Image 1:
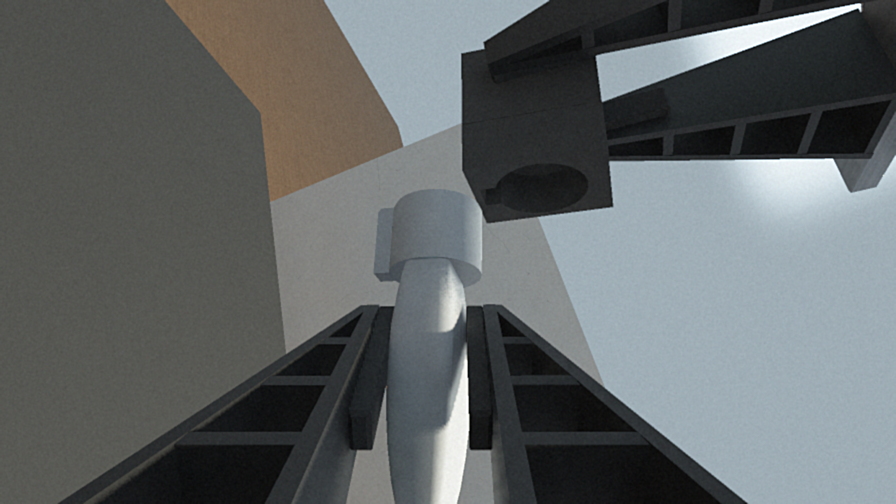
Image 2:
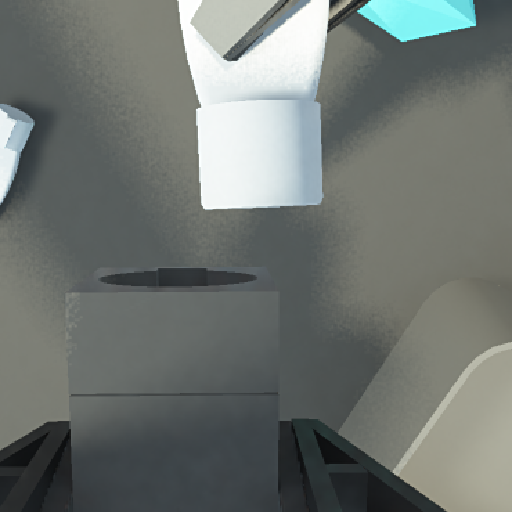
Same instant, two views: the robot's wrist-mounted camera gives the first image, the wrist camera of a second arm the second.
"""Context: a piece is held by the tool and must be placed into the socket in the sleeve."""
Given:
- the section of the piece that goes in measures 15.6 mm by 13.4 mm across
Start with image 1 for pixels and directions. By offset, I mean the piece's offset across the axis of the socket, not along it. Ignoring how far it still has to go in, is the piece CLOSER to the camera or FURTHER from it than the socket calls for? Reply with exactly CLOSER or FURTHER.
CLOSER
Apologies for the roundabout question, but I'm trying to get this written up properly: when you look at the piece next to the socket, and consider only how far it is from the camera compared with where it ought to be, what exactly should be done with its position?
Move it farther from the camera
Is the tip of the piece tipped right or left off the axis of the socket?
Right
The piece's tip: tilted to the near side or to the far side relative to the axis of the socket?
Near side
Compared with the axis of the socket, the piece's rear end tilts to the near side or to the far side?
Far side
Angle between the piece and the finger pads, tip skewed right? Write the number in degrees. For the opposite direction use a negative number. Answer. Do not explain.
1
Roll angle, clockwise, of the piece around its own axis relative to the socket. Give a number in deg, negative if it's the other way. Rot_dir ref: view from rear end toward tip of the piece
4
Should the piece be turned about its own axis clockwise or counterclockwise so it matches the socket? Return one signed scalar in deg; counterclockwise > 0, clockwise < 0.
4
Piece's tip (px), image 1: (437, 209)
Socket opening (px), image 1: (541, 189)
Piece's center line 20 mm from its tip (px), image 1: (432, 337)
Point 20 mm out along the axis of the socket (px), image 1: (549, 304)
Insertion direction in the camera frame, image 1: [0.00, -0.90, 0.44]
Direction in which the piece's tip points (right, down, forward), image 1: [0.03, -0.92, 0.40]
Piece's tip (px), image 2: (262, 206)
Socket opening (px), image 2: (178, 278)
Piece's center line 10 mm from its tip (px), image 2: (258, 113)
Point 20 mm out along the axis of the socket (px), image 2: (174, 58)
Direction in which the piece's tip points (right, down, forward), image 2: [0.04, 0.99, 0.15]
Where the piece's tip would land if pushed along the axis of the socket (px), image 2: (262, 263)
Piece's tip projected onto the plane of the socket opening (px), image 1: (438, 174)
